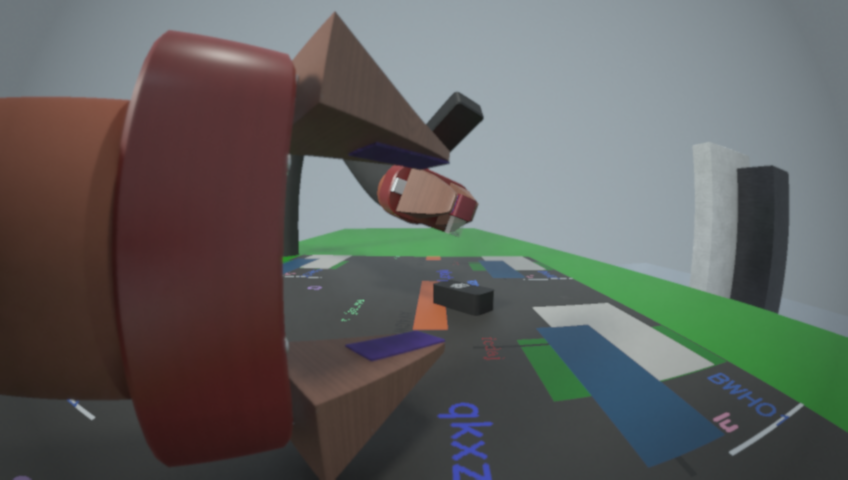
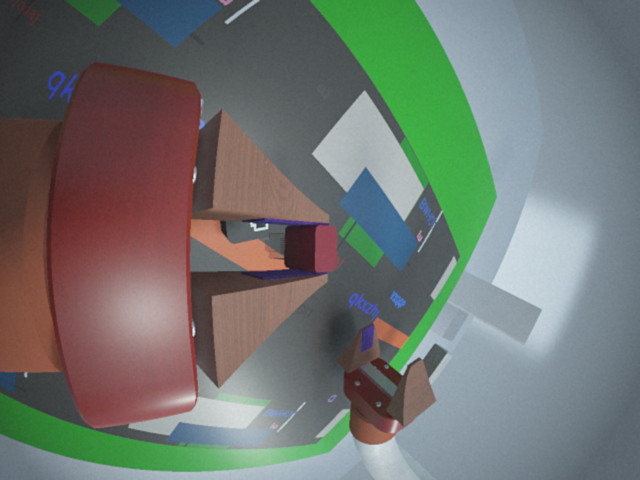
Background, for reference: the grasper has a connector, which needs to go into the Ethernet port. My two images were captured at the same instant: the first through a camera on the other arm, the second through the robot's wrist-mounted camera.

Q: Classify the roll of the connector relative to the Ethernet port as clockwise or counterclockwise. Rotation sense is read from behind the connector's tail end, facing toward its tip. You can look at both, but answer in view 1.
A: clockwise
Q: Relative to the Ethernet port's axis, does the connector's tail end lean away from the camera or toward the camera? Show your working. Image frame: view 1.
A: If it were straight, the connector would be seen about 86° from end-on
It's seen about 89° from end-on
Its tail end leans 89 - 86 = 3° away from the camera, so its tip points toward the camera
Answer: away
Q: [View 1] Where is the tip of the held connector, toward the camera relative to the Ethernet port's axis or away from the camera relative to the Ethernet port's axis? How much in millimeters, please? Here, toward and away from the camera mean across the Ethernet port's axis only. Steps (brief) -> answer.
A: View 1: tip at (452, 235), Ethernet port at (460, 285)
View 2: tip at (274, 245), Ethernet port at (260, 219)
Let g be the gap along the axis, d the offset away from view 1's camera, and s the offset to the right in view 1
s ≈ -7.3 mm
In view 1 it looks 41.8 mm out along the axis: 0.97 g + 0.23 d = 41.8
In view 2 it looks 12.5 mm out along the axis: 0.46 g - 0.88 d + 0.09 s = 12.5
Solving: g = 41.5 mm, d = 6.7 mm
Answer: 6.7 mm away
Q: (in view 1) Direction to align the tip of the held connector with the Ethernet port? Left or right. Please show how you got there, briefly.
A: Tip at (452, 235), Ethernet port at (460, 285)
Gap along the axis ≈ 41.4 mm
Pushed straight in, it lands at (451, 283)
Its miss has a component of 8.7 px left
Scale that way ≈ 1.19 px/mm
Offset = 8.7 / 1.19 = 7.3 mm
Answer: right
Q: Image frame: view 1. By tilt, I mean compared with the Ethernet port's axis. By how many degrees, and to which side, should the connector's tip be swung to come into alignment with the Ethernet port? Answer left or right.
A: 20 degrees, right
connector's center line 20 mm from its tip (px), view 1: (460, 212)
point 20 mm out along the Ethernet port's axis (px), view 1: (460, 262)
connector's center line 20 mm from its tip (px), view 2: (302, 247)
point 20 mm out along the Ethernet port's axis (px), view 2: (274, 228)
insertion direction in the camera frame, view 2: [-0.53, -0.32, 0.79]
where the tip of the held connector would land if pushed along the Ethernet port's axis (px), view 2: (245, 221)
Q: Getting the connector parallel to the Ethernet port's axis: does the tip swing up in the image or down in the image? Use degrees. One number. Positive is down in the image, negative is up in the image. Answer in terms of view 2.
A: -15
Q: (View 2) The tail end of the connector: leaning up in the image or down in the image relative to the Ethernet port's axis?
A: up
